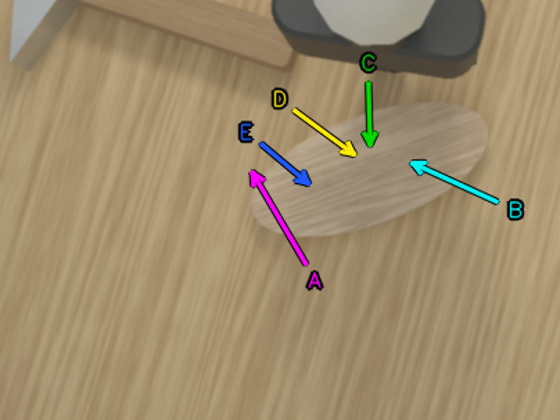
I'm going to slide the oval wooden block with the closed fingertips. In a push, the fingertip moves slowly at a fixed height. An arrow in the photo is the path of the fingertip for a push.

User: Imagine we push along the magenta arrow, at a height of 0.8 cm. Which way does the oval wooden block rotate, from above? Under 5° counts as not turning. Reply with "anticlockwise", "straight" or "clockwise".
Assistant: clockwise
